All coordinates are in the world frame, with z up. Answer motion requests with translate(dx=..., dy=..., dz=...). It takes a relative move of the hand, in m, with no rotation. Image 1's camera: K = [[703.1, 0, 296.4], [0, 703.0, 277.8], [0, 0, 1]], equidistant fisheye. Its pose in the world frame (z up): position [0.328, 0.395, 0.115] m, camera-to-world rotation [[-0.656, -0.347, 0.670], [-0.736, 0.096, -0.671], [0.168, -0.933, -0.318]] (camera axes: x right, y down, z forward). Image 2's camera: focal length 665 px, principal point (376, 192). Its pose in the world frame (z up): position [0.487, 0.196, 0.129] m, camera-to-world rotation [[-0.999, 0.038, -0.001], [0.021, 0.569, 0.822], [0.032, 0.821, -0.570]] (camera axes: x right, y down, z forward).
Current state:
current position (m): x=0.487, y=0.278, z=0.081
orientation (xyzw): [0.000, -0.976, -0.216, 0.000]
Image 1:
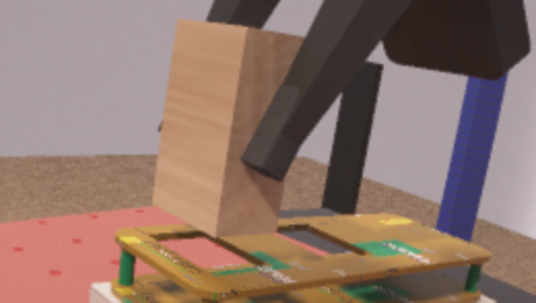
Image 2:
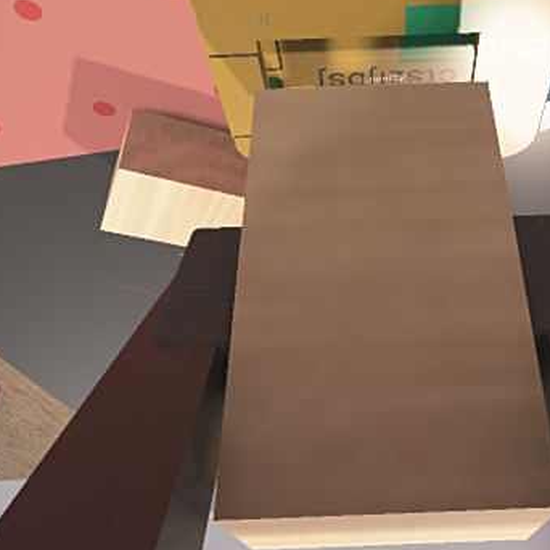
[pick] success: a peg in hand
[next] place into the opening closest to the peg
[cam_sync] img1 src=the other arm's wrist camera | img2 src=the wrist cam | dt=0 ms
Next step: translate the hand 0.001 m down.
translate(dx=0.000, dy=0.000, dz=-0.001)

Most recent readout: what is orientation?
[0.000, -0.976, -0.216, 0.000]
